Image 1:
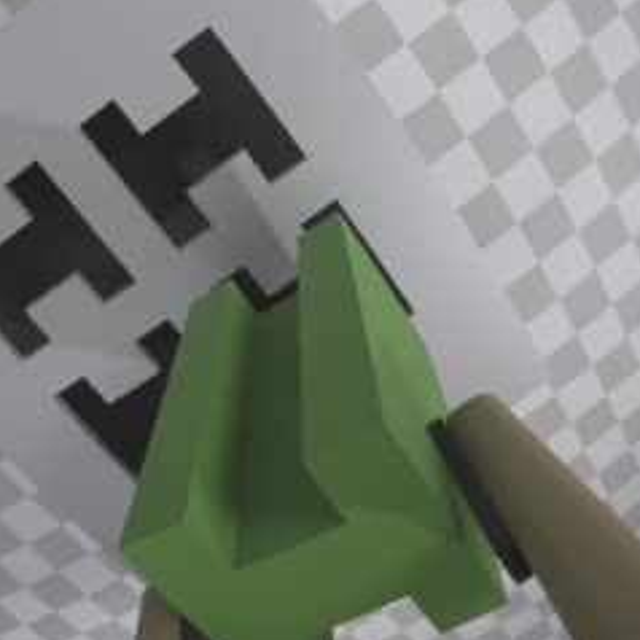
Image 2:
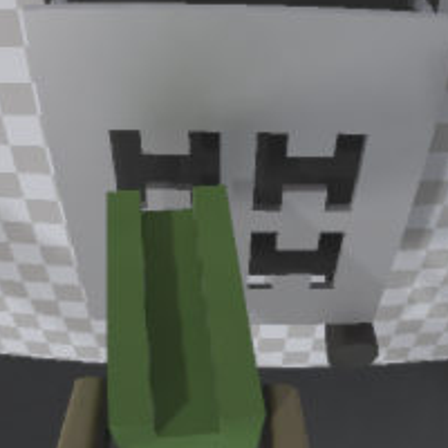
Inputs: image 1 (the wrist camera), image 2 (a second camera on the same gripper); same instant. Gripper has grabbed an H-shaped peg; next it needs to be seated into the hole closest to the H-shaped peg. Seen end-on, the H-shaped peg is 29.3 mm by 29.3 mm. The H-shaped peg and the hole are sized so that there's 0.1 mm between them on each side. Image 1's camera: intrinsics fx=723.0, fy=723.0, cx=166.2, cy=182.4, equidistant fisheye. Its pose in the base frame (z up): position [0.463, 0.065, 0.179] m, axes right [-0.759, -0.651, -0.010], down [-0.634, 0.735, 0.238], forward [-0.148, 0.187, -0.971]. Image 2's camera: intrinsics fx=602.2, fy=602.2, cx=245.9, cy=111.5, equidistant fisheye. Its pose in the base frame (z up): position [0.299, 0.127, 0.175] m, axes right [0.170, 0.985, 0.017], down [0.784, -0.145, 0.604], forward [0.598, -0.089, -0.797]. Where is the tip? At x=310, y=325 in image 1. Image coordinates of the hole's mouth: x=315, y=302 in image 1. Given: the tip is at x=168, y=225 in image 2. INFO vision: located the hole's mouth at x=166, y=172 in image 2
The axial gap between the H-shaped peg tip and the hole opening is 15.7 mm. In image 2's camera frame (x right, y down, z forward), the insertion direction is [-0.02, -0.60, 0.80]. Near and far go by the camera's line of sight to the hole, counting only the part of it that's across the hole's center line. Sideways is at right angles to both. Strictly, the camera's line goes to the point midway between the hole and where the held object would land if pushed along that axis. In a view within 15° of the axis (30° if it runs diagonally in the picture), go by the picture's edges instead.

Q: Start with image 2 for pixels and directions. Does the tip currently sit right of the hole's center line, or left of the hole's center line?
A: Right
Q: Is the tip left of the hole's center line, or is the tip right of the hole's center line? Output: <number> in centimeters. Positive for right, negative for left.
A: +0.20
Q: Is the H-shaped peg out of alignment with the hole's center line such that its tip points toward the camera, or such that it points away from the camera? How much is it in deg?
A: Toward, 2.6 degrees
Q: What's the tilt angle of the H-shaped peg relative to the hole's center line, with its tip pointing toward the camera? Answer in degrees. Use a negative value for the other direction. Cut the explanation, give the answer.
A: +2.6
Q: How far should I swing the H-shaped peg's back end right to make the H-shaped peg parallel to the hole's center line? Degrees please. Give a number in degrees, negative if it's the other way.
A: -8.0
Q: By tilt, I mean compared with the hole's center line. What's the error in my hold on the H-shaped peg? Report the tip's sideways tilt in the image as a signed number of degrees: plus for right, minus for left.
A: -8.0°
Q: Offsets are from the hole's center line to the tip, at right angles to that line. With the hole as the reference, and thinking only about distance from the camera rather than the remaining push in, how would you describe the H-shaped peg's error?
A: Further from the camera than the target
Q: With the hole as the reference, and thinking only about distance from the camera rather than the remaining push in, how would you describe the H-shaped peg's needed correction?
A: Closer to the camera
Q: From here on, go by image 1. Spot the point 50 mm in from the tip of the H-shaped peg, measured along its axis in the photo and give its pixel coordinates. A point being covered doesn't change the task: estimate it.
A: x=320, y=525
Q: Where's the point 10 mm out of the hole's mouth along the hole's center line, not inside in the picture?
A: x=325, y=324
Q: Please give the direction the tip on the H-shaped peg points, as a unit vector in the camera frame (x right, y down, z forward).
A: [0.15, -0.26, 0.95]
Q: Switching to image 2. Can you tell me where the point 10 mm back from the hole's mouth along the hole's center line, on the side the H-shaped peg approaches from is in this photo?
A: x=163, y=198
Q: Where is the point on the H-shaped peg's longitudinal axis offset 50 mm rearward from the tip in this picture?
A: x=184, y=404
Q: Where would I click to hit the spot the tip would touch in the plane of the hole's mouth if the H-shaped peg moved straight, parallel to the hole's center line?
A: x=172, y=184
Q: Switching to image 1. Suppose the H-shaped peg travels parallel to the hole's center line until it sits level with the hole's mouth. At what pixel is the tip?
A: x=296, y=290
